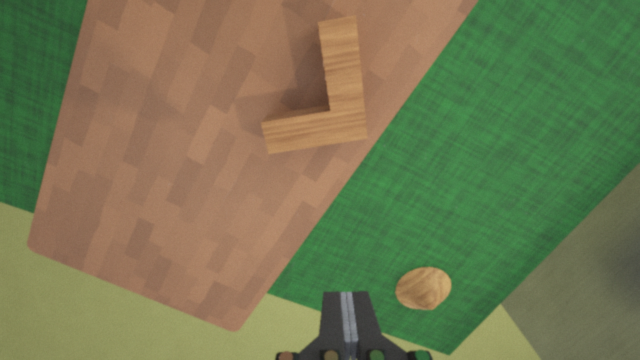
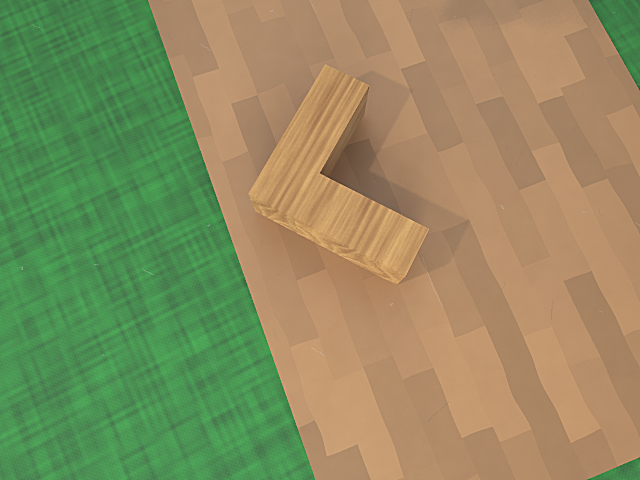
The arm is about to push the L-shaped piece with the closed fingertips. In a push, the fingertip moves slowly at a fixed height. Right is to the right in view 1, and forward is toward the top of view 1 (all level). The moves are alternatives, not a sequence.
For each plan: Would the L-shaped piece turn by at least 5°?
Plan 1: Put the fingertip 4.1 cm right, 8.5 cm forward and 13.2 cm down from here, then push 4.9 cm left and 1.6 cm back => No
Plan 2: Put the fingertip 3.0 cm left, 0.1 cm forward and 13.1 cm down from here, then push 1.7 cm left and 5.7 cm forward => Yes
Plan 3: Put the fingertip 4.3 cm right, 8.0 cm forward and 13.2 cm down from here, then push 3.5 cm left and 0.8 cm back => No
